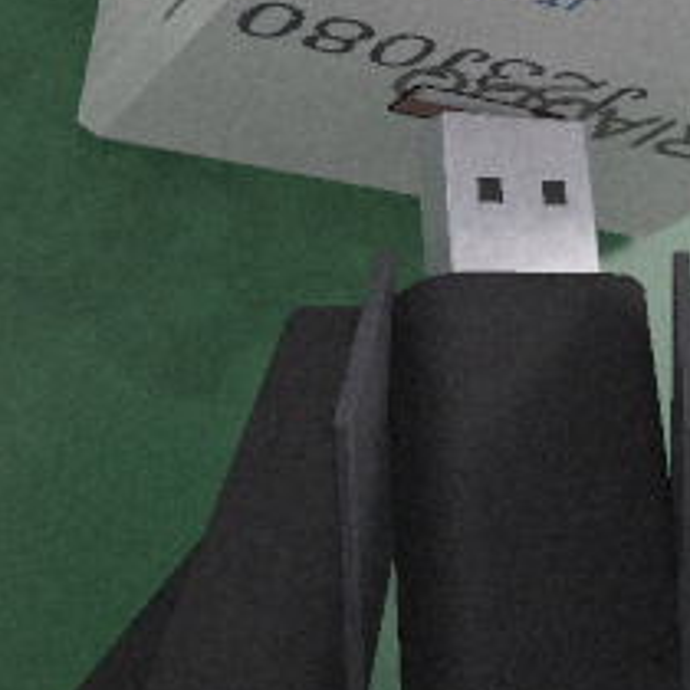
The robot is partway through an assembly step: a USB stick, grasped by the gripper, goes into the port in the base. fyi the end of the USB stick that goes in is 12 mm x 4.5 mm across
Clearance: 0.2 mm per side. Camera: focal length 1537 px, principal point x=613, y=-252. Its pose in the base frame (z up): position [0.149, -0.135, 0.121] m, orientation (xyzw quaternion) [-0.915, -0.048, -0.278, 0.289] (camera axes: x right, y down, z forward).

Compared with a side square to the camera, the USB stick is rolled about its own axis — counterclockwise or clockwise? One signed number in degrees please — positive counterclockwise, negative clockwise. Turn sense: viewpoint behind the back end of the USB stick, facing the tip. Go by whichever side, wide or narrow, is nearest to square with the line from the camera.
-29.6
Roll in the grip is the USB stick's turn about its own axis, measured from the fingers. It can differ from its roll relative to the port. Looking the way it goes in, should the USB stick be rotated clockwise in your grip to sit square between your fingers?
No
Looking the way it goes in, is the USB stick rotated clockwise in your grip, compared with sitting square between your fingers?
Yes
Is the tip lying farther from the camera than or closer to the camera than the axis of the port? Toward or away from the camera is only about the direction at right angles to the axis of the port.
Closer
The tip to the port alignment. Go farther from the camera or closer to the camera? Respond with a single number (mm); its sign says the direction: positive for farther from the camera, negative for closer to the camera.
3.5
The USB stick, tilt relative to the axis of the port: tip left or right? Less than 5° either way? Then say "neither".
Left
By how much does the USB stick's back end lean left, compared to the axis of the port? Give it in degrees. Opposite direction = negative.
-6.2
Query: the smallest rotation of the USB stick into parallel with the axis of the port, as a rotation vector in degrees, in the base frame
[0, 0, -7]
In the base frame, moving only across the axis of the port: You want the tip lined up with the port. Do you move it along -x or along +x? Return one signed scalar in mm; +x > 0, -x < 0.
0.1
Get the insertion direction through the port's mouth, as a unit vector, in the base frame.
[0.06, 1.00, 0.00]
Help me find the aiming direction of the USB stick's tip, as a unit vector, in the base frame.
[-0.06, 1.00, 0.00]
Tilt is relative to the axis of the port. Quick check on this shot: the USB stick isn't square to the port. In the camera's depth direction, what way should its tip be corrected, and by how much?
Away from the camera, 3.4°
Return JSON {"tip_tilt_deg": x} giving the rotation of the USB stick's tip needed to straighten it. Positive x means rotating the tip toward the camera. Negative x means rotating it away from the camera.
{"tip_tilt_deg": -3.4}
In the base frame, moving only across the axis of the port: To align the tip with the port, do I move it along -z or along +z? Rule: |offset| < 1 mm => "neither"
-z
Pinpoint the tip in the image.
x=500, y=124
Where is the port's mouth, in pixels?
x=478, y=113
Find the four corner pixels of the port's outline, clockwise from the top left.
x=391, y=108, x=420, y=85, x=564, y=117, x=532, y=138
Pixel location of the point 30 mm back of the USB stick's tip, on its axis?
x=541, y=575
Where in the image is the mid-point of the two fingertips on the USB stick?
x=535, y=378
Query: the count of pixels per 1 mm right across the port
12.9
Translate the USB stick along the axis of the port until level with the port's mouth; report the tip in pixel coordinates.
x=501, y=95
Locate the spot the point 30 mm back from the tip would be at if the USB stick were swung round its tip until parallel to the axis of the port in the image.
x=491, y=576
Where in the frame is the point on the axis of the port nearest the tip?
x=477, y=142
